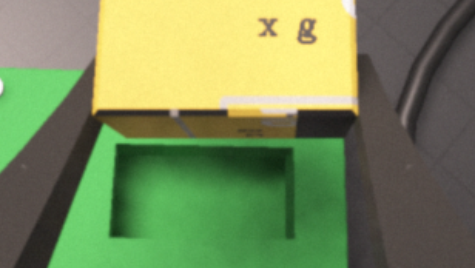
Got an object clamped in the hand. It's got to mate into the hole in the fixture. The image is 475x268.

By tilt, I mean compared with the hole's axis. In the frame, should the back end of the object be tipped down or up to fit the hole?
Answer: up

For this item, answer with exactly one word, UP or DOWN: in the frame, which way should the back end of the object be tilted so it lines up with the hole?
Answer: UP

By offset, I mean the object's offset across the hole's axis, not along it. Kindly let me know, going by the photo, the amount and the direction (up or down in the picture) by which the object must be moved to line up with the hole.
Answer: Down, 14.6 mm

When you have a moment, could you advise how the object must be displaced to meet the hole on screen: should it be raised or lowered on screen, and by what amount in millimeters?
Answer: Lowered, 14.6 mm
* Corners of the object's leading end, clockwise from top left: [138, 40], [337, 40], [339, 134], [133, 134]
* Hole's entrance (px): [204, 191]
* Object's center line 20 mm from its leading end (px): [230, 65]

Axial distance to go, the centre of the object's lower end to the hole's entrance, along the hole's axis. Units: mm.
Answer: Can't tell exactly from nearly end-on: roughly 28 to 49 mm. A side view would settle it.
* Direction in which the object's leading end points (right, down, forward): [0.00, 0.30, 0.95]

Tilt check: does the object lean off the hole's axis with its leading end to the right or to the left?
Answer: Right

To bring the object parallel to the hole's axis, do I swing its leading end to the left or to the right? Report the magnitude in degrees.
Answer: 8° left
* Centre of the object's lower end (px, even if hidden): [236, 86]
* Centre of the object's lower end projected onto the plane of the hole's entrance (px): [221, 130]
